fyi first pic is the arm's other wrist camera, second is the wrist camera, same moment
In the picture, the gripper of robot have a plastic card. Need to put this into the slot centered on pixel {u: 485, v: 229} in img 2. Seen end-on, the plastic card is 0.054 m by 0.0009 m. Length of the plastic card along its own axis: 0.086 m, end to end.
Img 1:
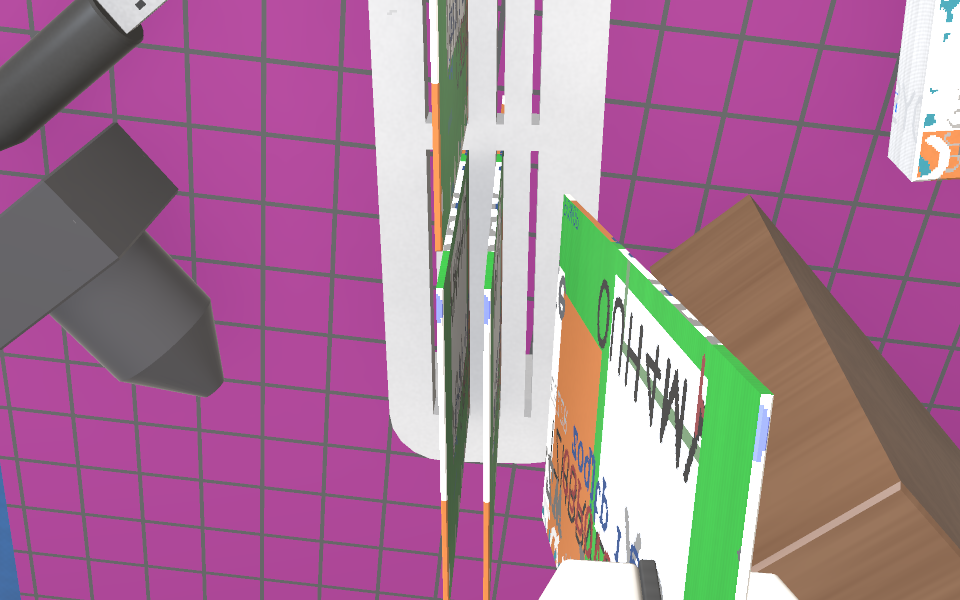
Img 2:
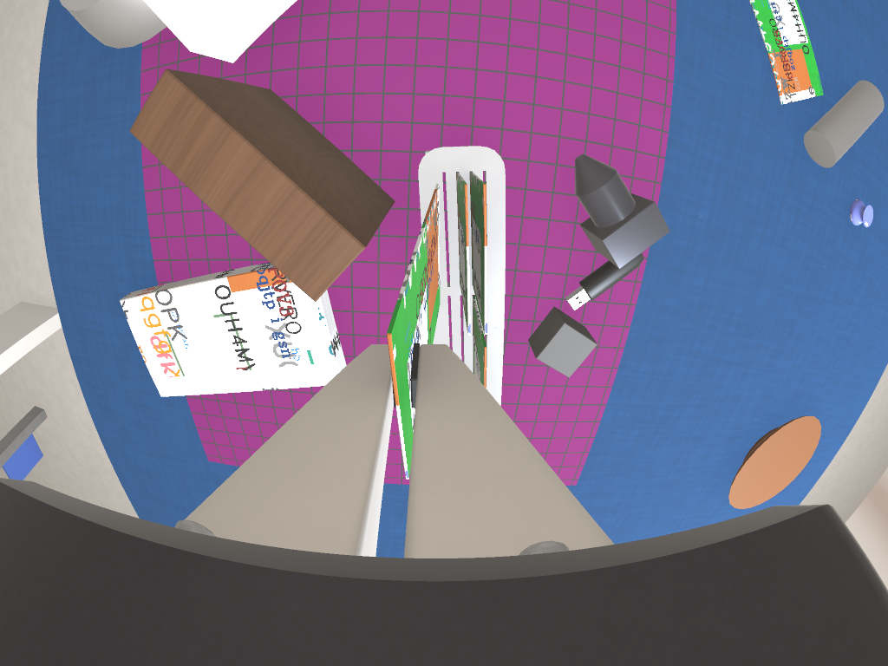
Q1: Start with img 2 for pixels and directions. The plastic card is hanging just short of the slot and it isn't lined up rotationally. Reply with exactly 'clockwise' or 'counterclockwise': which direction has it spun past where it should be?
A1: clockwise
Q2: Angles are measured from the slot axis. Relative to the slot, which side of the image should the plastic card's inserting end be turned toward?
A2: Left
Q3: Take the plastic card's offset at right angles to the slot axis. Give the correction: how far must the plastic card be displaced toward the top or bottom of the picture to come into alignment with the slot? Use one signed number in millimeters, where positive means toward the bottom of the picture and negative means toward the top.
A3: -1.9 mm
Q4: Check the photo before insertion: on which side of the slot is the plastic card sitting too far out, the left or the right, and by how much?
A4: The left, 21.6 mm
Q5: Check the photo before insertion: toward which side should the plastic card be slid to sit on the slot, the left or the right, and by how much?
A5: The right, 21.6 mm
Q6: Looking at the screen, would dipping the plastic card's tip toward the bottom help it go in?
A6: Yes
